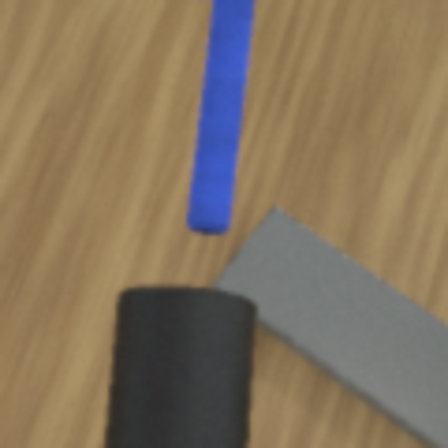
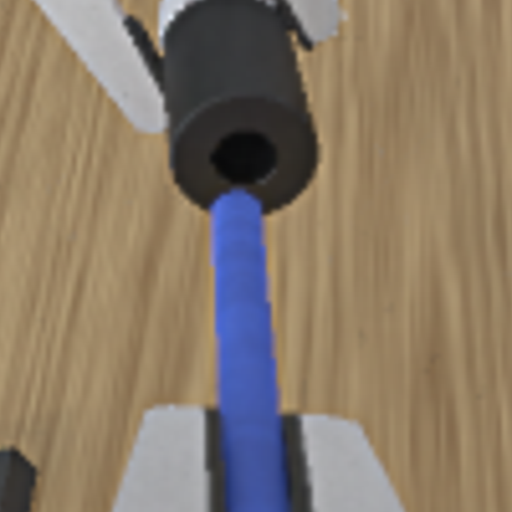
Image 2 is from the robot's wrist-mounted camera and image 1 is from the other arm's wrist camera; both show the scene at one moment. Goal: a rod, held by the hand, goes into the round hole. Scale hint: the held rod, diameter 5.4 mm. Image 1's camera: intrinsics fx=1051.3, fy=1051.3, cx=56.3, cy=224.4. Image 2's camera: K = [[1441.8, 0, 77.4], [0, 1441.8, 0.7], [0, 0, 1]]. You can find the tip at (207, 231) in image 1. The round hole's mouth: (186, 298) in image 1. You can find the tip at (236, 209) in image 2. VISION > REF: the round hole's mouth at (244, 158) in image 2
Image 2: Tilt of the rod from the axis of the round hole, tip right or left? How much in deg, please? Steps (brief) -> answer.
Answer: Tip at (236, 209)
30 mm back along its center line: (248, 398)
If it were straight, that would be at (265, 399)
The difference has a component of 16.1 px left
At about 11.04 px/mm, that's 16.1 / 11.04 = 1.5 mm
Its back end leans asin(1.5 / 30) = 3° that way, so its tip points right
So: Right, 3 degrees

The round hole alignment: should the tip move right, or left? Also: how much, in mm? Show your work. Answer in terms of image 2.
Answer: Tip at (236, 209), round hole at (244, 158)
Gap along the axis ≈ 8.8 mm
Pushed straight in, it lands at (229, 165)
Its miss has a component of 15.5 px left
Scale that way ≈ 8.74 px/mm
Offset = 15.5 / 8.74 = 1.8 mm
So: Right, 1.8 mm

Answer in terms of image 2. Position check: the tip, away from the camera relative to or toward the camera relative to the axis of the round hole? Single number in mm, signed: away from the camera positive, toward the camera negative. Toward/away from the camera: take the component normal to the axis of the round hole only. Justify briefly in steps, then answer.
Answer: Image 2: tip at (236, 209), round hole at (244, 158)
Image 1: tip at (207, 231), round hole at (186, 298)
Let g be the gap along the axis, d the offset away from image 2's camera, and s the offset to the right in image 2
s ≈ -1.8 mm
In image 2 it looks 5.3 mm out along the axis: 0.55 g + 0.84 d + 0.01 s = 5.3
In image 1 it looks 8.6 mm out along the axis: 0.98 g - 0.17 d - 0.05 s = 8.6
Solving: g = 8.8 mm, d = 0.6 mm
So: +0.6
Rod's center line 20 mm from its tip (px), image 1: (224, 82)
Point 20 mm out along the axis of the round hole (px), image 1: (198, 146)
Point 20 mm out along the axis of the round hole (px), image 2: (262, 264)
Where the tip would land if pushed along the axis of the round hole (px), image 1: (202, 300)

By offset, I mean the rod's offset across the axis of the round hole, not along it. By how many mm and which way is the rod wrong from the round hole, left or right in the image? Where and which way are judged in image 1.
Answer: 1.9 mm right
